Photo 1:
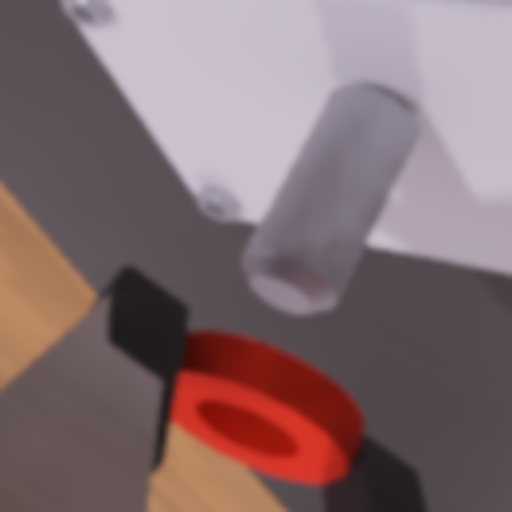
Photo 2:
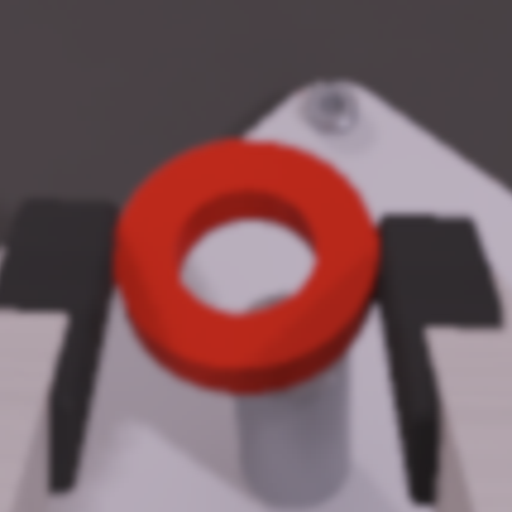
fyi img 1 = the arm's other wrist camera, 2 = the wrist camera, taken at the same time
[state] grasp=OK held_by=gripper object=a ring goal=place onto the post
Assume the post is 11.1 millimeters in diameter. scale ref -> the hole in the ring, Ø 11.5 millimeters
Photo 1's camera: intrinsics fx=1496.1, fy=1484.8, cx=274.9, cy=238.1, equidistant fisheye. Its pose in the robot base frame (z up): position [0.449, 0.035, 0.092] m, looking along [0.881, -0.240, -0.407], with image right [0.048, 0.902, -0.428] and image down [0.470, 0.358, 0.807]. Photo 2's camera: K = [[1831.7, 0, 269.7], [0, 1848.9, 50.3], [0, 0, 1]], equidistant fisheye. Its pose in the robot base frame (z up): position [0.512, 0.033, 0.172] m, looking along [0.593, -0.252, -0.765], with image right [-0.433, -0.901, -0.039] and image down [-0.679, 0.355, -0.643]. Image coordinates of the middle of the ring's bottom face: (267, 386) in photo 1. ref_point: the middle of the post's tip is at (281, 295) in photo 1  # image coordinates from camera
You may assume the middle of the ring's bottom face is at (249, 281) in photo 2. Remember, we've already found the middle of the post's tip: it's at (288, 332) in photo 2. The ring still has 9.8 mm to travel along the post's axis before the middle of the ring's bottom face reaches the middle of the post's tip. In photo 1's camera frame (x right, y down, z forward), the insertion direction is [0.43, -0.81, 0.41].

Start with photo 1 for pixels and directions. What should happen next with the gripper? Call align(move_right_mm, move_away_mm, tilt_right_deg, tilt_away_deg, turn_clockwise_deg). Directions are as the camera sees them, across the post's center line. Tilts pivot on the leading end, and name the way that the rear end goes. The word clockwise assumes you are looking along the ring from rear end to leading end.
align(-3.1, 0.2, -2, 2, 0)
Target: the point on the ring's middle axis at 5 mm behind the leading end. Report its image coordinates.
(247, 428)
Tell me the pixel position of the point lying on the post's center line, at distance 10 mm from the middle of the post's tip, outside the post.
(239, 375)
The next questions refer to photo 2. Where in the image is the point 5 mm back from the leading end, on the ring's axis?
(245, 250)
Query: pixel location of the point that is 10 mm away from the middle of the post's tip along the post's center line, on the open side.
(284, 270)
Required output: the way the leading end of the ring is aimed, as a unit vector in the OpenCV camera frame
[0.06, 0.60, 0.79]
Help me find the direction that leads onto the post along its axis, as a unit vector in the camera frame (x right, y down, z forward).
[0.04, 0.64, 0.77]
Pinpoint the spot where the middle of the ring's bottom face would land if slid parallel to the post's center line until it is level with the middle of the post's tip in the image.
(254, 341)
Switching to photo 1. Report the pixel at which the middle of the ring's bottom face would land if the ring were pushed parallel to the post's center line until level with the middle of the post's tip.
(307, 308)
